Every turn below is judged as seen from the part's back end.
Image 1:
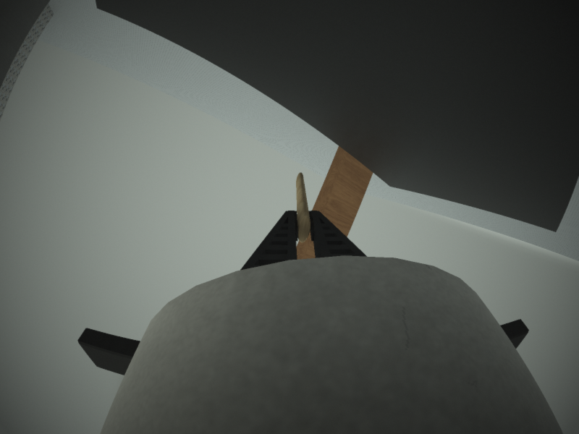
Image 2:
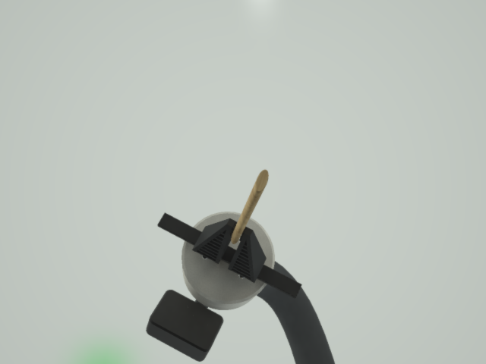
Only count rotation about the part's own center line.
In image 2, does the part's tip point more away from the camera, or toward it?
Toward

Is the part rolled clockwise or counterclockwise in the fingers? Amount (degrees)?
Clockwise, 8 degrees
